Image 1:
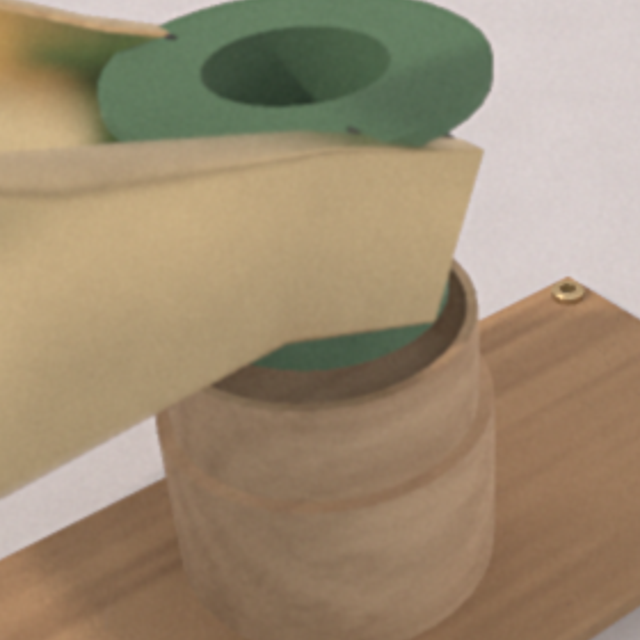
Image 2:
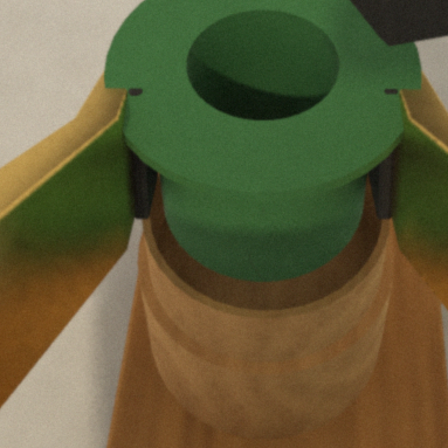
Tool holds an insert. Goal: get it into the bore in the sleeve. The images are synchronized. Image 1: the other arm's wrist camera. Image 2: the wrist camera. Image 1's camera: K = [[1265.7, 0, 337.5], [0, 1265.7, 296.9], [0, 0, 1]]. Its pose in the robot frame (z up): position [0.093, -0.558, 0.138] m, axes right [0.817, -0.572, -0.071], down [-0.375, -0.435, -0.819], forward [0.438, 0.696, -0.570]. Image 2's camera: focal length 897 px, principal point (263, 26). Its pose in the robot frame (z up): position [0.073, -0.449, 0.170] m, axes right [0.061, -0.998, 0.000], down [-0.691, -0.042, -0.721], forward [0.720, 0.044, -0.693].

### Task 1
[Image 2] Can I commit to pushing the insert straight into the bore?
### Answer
Yes. It's lined up and straight, so push it straight in.
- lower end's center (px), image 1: (317, 290)
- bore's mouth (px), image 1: (315, 306)
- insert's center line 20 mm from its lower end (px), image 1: (303, 151)
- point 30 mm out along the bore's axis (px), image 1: (294, 93)
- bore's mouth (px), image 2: (266, 203)
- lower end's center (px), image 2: (263, 192)
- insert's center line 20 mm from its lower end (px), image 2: (263, 113)
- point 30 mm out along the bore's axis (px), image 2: (266, 81)
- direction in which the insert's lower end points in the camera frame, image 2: [0.00, 0.72, 0.69]
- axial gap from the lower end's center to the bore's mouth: 1.9 mm
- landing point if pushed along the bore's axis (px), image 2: (263, 198)
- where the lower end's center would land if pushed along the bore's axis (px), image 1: (319, 302)
